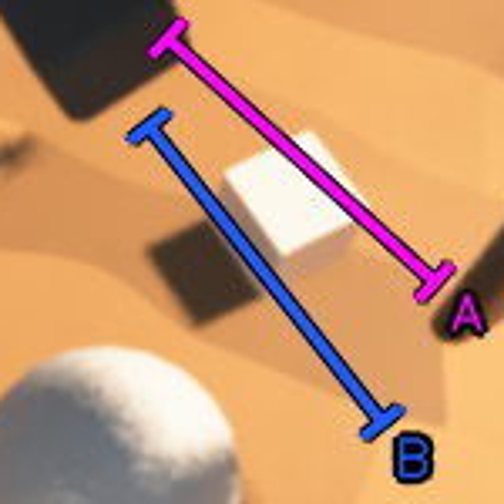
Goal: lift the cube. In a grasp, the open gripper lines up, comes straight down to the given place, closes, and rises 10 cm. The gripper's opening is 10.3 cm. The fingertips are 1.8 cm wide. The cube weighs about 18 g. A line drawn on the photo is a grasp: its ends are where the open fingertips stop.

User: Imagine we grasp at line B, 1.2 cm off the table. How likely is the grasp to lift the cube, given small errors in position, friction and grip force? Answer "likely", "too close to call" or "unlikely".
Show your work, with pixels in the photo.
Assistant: Open fingertips: [149, 126] and [381, 422]
Way in: clear.
The fingers overlap it by 1.6 cm from their tips.
Width at the pads: 2.7 cm
Once gripped, the pads press on it head-on.
Weight: about 18 g
Center of mass: [286, 215], 1.2 cm horizontally from the middle of where it's gripped
The pads can hold that.
Answer: likely
